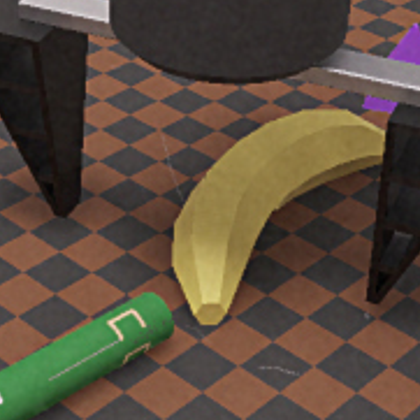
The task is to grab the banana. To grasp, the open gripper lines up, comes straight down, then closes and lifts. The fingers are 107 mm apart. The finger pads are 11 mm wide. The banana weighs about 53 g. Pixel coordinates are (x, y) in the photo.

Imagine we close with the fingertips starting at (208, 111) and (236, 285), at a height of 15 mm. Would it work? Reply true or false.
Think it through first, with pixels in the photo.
Way in: clear.
The fingers overlap it by 11 mm from their tips.
They meet a corner or a slope.
That's too steep for friction to hold.
Answer: false
